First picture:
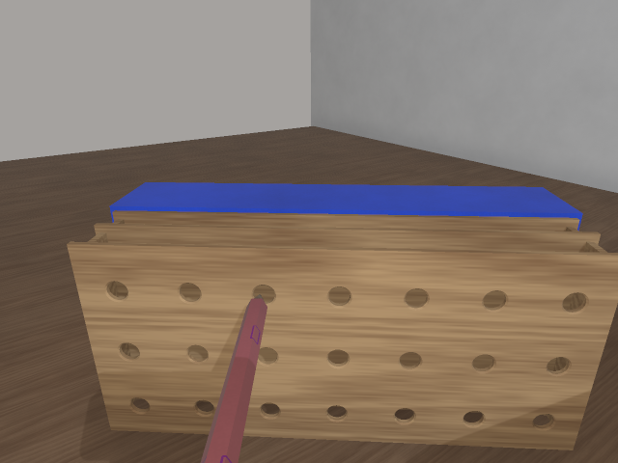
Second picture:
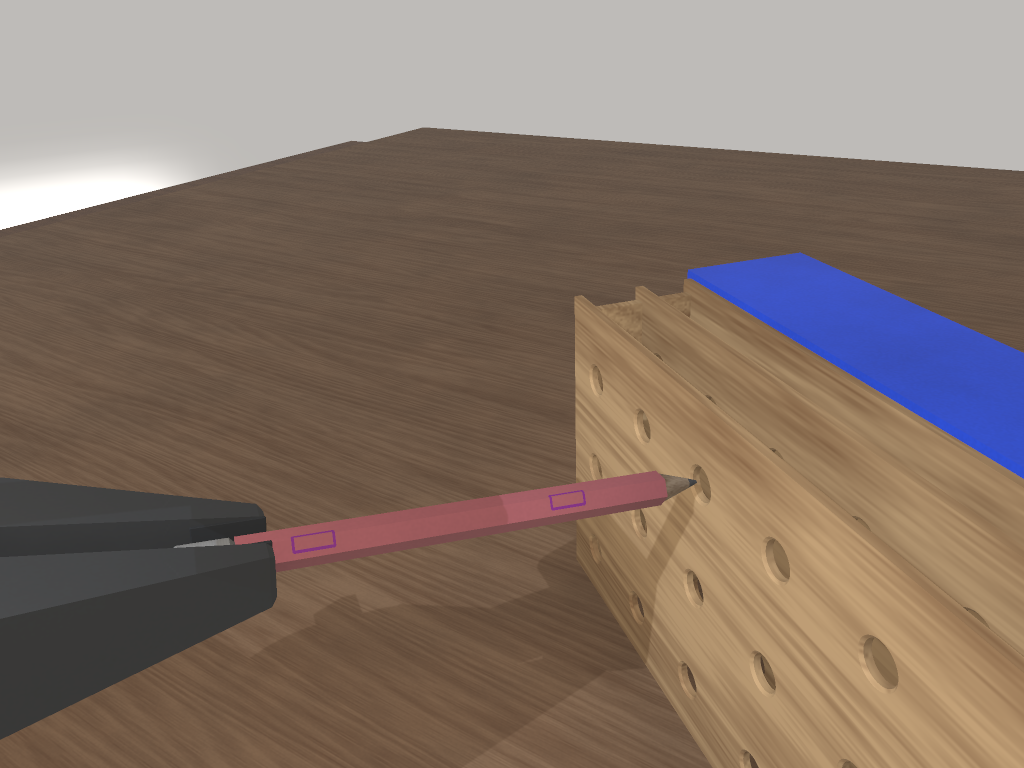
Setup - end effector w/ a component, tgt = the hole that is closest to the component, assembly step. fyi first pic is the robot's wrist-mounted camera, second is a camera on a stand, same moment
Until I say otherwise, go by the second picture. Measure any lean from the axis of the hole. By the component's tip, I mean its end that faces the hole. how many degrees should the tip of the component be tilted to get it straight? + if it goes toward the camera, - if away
+7°
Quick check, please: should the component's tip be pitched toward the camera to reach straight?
Yes
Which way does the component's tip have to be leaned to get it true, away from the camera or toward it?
Toward
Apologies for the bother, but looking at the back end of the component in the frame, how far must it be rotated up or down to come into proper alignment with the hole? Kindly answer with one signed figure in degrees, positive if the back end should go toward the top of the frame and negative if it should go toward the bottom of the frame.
-3°
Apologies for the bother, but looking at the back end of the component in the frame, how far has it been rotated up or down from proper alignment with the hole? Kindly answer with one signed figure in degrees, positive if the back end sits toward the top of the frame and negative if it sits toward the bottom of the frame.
+3°
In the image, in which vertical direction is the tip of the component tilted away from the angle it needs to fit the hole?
Down
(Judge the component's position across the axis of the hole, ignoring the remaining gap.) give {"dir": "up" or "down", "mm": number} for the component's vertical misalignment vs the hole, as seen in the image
{"dir": "up", "mm": 1.0}
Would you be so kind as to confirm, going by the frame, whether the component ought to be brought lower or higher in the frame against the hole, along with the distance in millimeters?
Lower, 1.0 mm
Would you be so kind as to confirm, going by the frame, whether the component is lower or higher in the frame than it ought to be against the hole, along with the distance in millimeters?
Higher, 1.0 mm
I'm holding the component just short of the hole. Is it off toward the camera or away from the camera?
It's off away from the camera.
